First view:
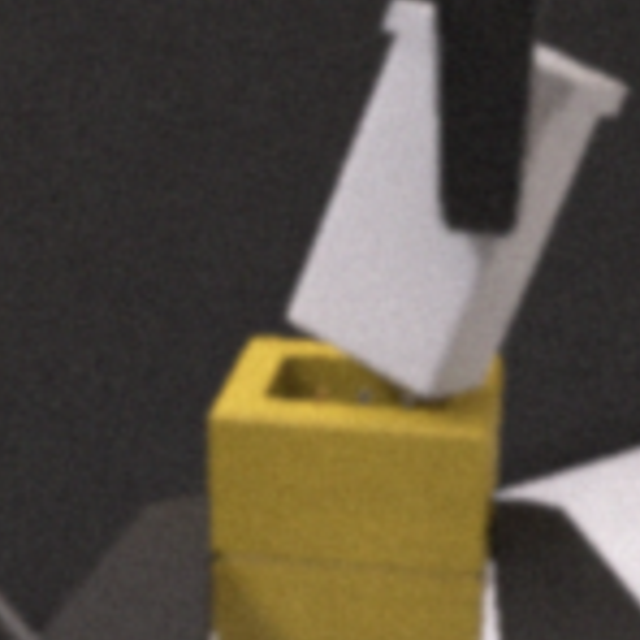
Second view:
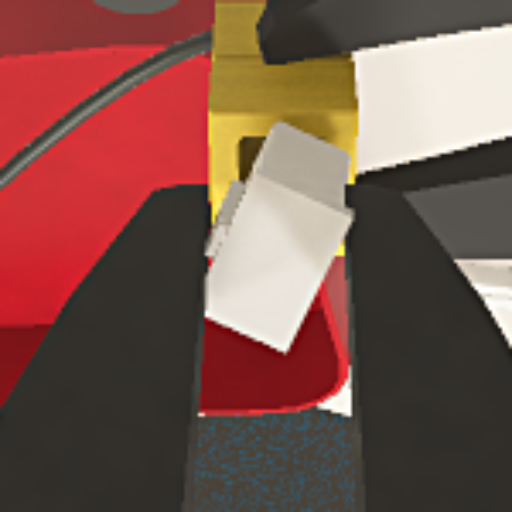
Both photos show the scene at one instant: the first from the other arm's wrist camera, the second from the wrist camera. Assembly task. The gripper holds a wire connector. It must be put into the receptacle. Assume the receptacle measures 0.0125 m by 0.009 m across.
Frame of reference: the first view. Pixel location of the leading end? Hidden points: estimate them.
(384, 353)
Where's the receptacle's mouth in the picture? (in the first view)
(363, 381)
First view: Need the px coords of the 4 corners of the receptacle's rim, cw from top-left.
(283, 352), (459, 365), (448, 413), (260, 399)
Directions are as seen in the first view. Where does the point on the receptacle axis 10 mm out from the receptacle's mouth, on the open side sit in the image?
(366, 242)
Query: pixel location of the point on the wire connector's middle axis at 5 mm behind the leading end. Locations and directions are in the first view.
(412, 287)
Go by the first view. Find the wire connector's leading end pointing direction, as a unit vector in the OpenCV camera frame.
[-0.35, 0.84, 0.41]
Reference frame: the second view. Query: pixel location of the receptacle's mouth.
(282, 187)
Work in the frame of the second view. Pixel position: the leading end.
(289, 188)
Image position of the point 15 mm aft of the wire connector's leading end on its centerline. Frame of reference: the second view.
(277, 236)
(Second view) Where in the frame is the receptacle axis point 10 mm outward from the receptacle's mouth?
(283, 247)
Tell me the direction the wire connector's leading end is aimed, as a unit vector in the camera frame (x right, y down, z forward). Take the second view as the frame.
[0.13, -0.32, 0.94]
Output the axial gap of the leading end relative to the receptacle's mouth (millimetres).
2.4
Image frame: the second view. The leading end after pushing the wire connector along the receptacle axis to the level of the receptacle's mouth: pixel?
(289, 175)
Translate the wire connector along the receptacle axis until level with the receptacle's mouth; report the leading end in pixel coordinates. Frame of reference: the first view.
(383, 386)
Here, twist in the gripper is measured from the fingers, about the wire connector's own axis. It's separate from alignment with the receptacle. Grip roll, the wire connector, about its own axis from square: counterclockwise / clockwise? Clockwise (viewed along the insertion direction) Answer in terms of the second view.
Clockwise
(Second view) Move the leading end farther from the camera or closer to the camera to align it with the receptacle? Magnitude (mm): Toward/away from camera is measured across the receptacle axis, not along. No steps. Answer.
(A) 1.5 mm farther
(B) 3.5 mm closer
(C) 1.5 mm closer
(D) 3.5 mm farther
A
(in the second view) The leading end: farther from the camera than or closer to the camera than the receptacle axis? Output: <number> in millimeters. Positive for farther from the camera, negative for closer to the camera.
-1.5
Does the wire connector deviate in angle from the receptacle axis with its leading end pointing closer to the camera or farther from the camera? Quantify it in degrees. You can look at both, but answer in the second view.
19.1° farther
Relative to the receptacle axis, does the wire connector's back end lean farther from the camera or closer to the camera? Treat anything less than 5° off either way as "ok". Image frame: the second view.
Closer
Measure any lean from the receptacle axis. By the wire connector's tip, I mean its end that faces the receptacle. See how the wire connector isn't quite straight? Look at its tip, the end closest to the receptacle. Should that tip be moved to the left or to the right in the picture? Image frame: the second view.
Left
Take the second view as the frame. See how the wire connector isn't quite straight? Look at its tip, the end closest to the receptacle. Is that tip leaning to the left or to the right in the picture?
Right
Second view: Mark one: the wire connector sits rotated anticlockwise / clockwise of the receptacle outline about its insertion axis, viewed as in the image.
clockwise
